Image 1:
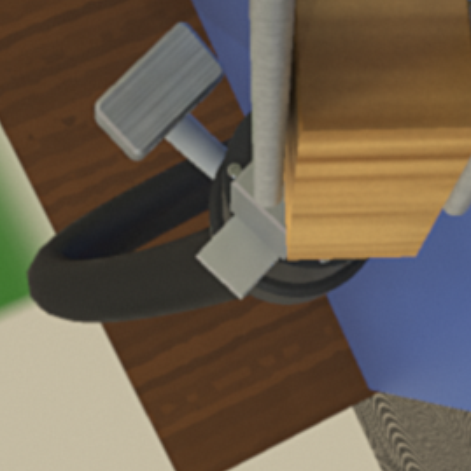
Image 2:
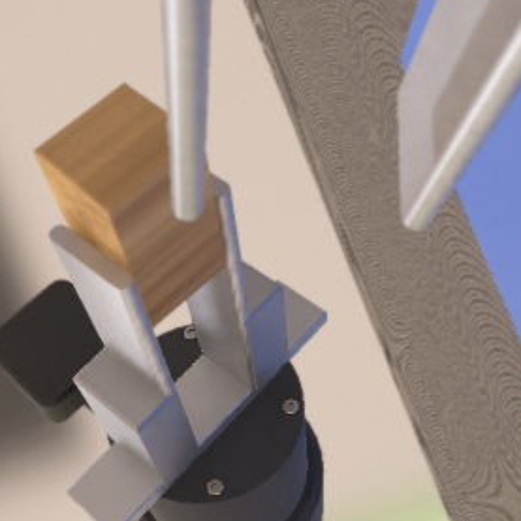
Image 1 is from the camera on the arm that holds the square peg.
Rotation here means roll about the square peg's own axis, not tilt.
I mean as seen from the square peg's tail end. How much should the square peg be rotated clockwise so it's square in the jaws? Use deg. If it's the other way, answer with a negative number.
4

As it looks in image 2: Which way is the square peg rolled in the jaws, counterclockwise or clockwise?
clockwise

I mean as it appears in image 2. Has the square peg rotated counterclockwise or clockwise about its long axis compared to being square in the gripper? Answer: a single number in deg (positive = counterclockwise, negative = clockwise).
-4

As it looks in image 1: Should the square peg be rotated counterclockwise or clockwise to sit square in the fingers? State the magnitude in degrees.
clockwise, 4°
